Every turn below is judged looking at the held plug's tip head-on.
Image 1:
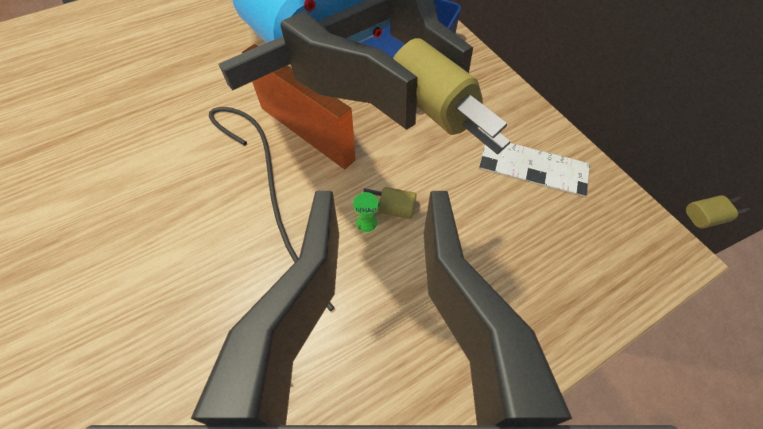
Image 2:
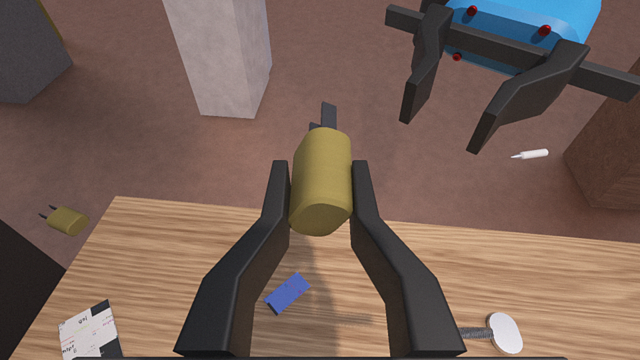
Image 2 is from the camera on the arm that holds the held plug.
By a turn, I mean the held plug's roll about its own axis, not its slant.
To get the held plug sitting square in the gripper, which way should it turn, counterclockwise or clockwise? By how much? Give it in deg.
clockwise, 25°

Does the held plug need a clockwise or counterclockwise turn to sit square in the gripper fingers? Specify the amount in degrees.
clockwise, 25°
